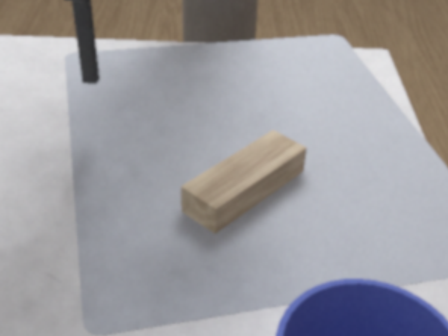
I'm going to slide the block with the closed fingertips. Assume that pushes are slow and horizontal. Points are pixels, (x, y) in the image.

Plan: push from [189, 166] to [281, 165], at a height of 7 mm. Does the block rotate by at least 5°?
Yes.
